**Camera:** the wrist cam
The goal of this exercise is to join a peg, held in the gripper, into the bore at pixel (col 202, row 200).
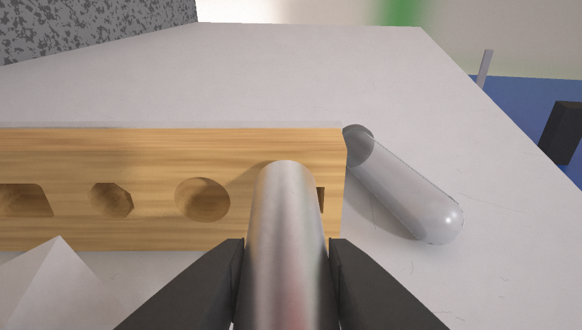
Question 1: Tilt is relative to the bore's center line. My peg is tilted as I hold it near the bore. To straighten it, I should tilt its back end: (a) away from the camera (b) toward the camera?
a
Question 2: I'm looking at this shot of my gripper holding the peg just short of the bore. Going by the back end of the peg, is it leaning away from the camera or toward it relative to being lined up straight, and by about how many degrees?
Toward the camera, 2.3°
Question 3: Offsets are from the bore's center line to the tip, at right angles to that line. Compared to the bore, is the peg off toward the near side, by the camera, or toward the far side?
Toward the near side, 23.8 mm.
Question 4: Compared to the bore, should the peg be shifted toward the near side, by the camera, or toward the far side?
Toward the far side, 23.8 mm.
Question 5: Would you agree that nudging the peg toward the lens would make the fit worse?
Yes
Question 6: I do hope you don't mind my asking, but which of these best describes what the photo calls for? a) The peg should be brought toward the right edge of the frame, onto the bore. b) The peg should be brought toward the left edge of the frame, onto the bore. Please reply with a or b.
b
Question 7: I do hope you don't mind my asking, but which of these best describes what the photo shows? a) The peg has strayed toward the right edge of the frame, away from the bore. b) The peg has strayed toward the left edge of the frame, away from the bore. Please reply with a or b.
a
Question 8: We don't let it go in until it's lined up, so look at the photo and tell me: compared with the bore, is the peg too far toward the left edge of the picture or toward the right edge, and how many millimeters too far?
Toward the right edge, 34.9 mm
